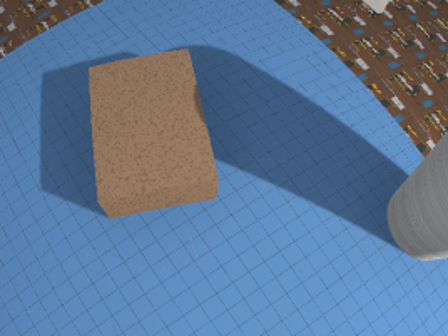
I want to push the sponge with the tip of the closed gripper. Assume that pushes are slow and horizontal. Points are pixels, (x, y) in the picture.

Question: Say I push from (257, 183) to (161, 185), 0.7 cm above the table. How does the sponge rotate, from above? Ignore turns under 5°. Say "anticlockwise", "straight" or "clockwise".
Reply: clockwise
